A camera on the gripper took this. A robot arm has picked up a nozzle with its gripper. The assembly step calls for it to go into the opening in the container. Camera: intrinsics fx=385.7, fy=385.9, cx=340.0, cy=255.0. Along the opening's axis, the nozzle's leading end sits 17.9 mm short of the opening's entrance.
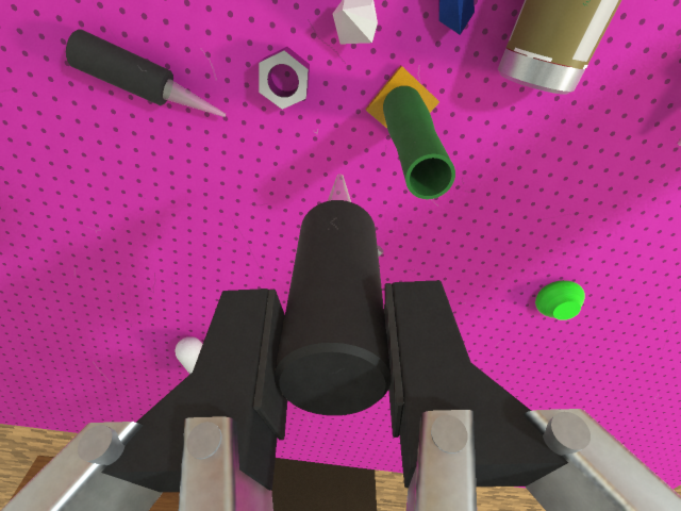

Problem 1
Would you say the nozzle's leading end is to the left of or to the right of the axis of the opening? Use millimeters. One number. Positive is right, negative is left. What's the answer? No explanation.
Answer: -31.2

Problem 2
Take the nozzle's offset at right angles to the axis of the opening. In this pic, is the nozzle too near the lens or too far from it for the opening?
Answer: Too near
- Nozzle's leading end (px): (340, 177)
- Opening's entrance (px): (430, 177)
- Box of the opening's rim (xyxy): [409, 157, 451, 196]
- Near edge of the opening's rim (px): (428, 158)
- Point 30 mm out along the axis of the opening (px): (446, 218)
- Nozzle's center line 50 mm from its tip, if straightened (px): (336, 271)
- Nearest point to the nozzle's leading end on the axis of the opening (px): (439, 200)
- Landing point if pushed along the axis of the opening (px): (340, 155)
